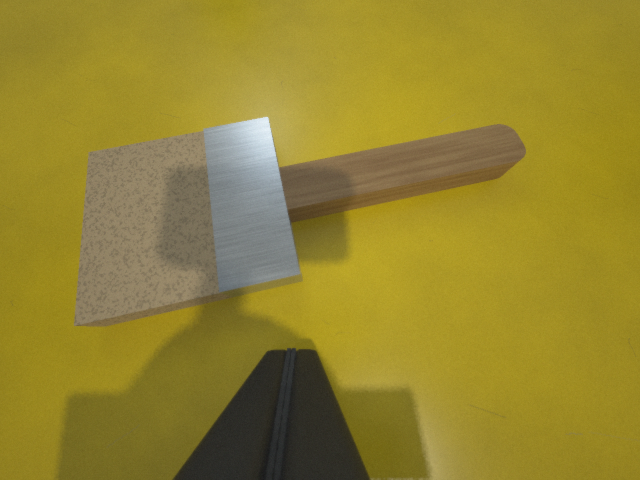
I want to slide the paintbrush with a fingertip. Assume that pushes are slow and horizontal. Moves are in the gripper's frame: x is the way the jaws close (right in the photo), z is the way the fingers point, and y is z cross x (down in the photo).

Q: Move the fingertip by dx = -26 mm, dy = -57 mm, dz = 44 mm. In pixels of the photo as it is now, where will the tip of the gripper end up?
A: (232, 168)

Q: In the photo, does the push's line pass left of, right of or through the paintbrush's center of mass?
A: Left of it

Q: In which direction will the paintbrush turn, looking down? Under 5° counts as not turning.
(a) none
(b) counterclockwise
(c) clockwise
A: c
